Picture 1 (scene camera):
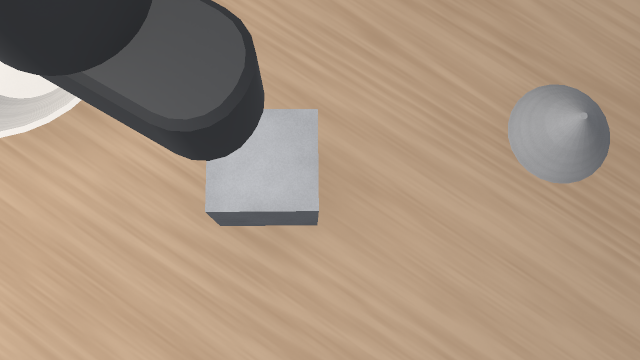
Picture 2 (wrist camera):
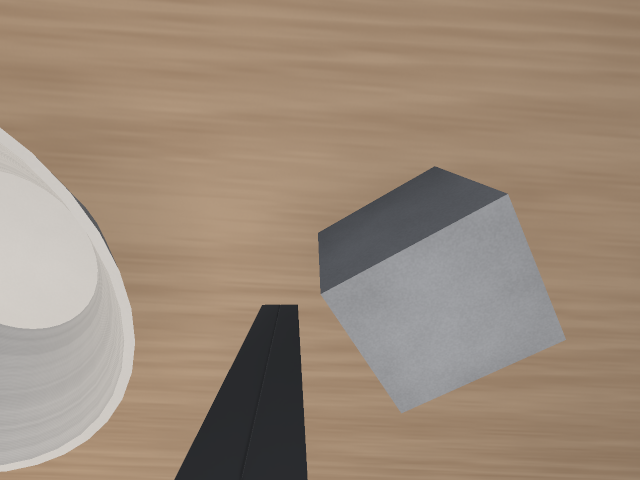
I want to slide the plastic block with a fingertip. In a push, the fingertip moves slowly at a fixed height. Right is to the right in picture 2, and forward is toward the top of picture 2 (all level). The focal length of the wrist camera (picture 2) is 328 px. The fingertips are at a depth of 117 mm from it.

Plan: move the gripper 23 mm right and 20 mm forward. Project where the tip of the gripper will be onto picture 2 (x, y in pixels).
(345, 260)

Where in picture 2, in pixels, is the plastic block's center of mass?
(419, 276)

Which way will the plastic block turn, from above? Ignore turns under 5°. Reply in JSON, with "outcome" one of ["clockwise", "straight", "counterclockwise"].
{"outcome": "clockwise"}
